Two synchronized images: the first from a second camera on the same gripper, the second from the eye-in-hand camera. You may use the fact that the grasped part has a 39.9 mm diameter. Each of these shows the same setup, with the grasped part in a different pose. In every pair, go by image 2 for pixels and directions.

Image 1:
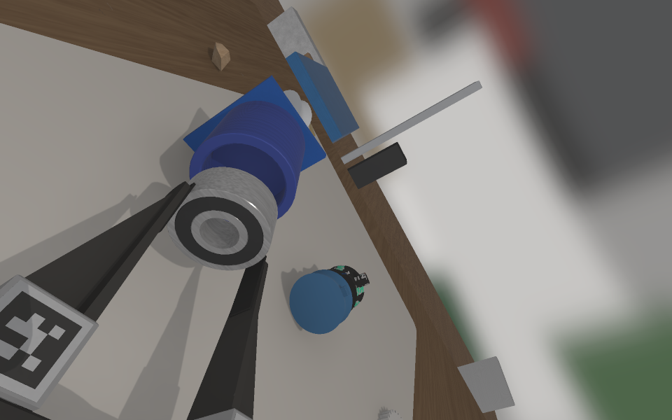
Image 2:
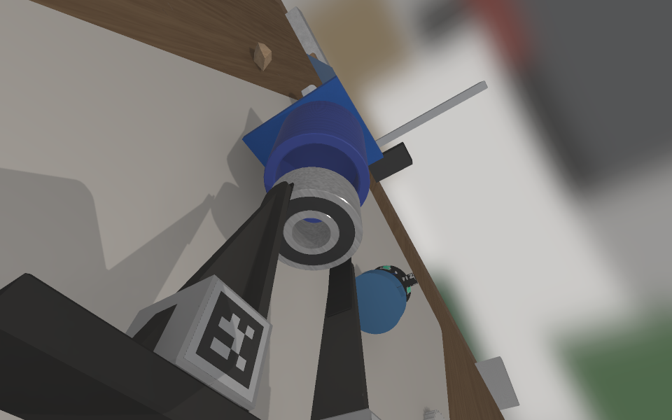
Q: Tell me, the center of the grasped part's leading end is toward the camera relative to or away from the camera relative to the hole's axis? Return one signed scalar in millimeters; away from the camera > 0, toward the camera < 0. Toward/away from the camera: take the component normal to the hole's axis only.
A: 0.0
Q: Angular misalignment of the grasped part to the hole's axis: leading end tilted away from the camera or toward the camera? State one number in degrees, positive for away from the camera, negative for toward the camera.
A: 0
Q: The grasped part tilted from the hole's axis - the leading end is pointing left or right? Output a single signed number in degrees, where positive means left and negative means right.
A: +1
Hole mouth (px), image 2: (316, 184)

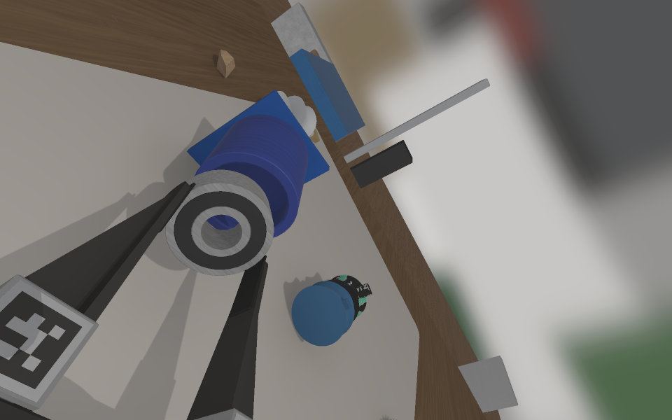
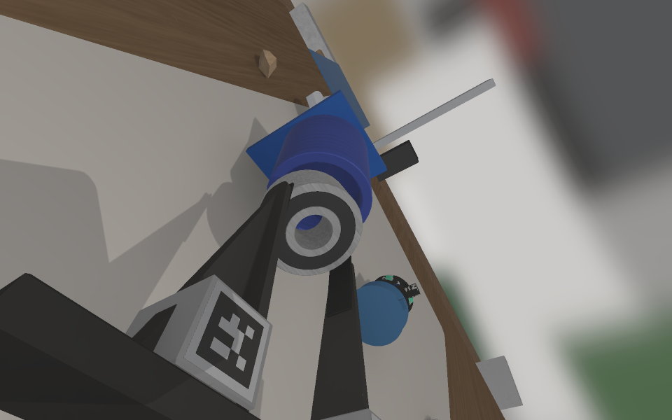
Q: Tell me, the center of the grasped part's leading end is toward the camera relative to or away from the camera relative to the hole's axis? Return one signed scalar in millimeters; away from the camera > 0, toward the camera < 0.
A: -3.8
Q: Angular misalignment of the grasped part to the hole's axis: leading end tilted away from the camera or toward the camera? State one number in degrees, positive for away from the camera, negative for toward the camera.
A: +14
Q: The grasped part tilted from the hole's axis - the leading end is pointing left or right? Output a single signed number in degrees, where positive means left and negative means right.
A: +15
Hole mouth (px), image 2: (319, 201)

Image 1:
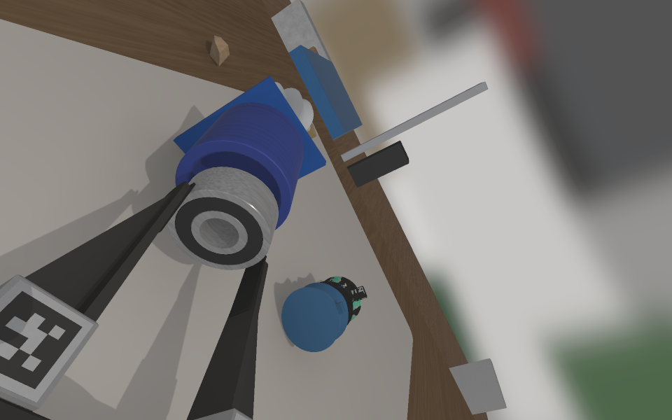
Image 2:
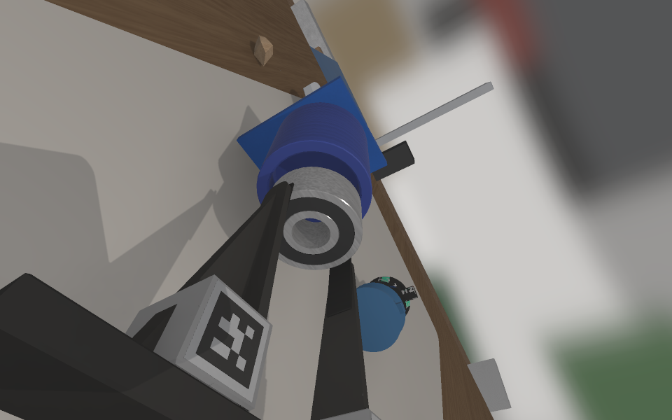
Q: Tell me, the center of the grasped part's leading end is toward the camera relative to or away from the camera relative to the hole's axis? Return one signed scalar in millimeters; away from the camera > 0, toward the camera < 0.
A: +2.2
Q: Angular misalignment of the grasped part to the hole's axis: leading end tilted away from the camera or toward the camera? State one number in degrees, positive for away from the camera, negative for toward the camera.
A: 0
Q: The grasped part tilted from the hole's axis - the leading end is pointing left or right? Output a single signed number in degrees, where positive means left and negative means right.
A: 0
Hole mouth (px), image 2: (314, 194)
